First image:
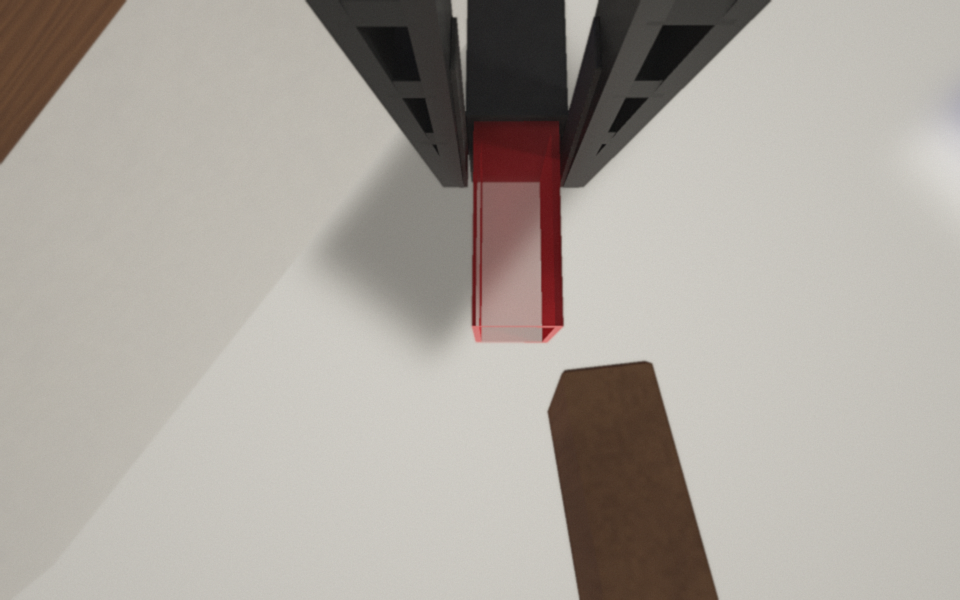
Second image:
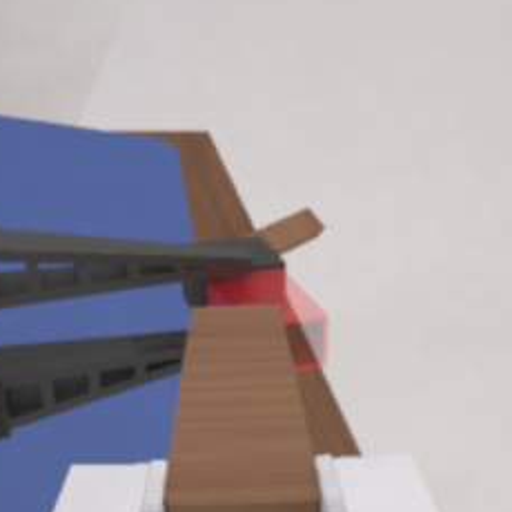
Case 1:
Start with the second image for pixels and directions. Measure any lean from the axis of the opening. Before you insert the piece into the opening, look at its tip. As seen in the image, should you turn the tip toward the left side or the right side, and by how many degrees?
The left side, 15 degrees
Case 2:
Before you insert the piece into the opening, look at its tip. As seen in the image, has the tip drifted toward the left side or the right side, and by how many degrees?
The right side, 15 degrees
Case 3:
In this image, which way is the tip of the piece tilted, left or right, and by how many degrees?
Right, 15 degrees
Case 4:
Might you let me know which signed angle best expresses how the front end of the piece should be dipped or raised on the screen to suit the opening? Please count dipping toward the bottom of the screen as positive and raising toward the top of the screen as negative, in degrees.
-7°
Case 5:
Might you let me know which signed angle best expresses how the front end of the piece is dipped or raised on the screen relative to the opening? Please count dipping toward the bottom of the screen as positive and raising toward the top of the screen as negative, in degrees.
+7°
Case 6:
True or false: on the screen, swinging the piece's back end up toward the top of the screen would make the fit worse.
True
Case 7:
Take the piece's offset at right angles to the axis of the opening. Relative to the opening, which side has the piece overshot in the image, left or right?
Left
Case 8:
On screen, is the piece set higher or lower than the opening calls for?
higher
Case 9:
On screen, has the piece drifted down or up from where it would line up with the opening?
Up
